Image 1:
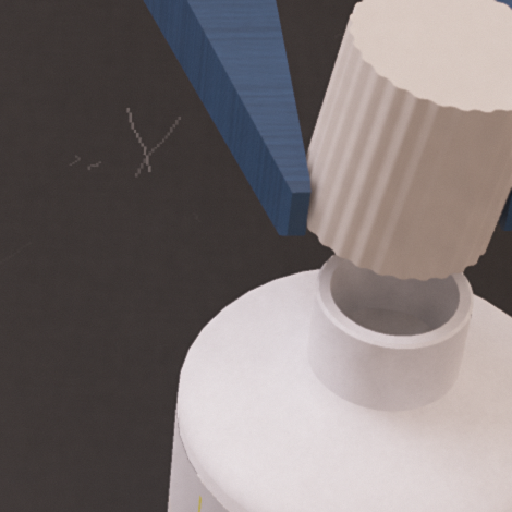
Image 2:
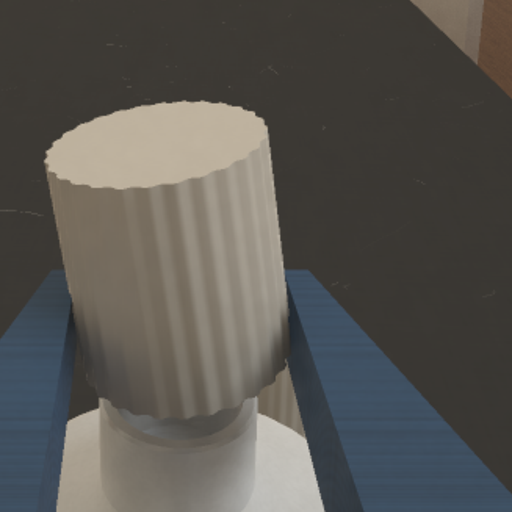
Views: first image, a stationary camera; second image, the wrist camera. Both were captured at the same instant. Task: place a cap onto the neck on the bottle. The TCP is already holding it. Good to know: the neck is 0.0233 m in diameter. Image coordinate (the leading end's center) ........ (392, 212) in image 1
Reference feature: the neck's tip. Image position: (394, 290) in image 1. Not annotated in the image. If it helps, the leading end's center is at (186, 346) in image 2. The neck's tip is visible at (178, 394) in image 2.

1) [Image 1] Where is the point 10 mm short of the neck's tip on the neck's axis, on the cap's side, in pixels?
(403, 240)
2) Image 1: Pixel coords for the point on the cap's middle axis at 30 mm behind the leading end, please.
(451, 49)
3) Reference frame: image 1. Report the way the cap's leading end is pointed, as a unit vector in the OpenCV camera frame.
[-0.14, 0.71, 0.69]
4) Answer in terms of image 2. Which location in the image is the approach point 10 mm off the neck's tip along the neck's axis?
(178, 334)
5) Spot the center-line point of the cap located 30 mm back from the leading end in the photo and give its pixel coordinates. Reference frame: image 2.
(156, 145)
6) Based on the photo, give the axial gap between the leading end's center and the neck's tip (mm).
11 mm
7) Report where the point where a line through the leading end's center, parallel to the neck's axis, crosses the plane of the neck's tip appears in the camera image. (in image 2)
(185, 416)
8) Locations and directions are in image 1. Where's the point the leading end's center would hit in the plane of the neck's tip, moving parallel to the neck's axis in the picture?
(383, 268)
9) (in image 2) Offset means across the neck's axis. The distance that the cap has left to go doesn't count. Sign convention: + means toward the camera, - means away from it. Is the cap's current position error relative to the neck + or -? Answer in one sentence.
The error is +.
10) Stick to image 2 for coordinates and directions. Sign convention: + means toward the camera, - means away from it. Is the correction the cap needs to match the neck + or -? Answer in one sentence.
The correction is -.
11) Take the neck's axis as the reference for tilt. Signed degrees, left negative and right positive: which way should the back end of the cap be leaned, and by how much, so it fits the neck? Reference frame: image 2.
+8°
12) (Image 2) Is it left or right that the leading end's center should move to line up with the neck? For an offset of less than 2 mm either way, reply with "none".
none
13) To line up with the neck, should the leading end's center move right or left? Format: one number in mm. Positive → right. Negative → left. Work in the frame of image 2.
-1
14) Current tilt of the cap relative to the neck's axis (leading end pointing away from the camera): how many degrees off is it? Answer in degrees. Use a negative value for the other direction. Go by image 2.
1
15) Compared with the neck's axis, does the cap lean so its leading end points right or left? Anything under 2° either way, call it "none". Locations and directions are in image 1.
left
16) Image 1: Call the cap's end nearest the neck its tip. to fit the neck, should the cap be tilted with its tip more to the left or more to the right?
right
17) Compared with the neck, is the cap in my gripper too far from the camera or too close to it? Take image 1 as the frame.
It's too far from the camera.
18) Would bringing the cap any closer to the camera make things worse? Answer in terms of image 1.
No
